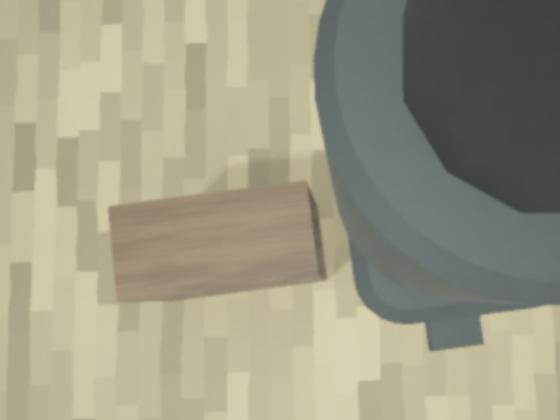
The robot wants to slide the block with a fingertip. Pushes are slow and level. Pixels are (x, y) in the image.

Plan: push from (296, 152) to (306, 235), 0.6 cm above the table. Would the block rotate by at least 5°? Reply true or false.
true
